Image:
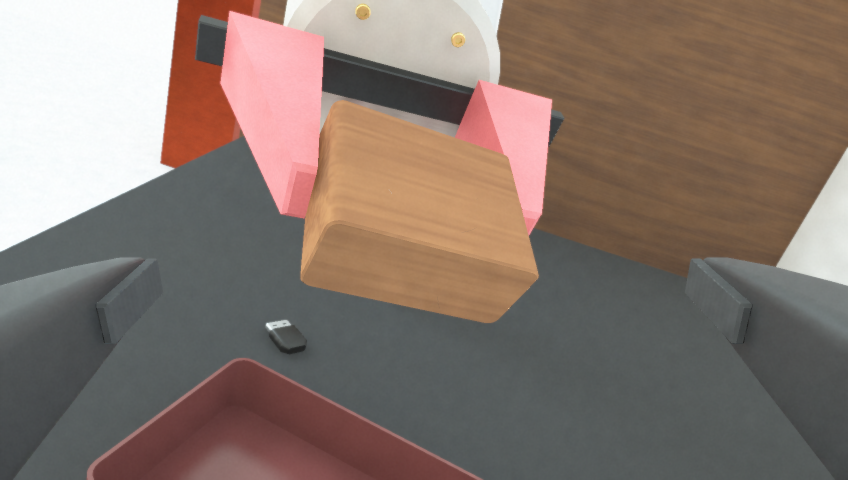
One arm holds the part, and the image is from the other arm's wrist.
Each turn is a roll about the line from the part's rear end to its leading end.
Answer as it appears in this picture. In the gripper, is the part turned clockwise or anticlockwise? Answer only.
Clockwise

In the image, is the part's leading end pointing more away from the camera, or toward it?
Toward

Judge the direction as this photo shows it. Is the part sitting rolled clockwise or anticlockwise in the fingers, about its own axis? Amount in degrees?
6° clockwise
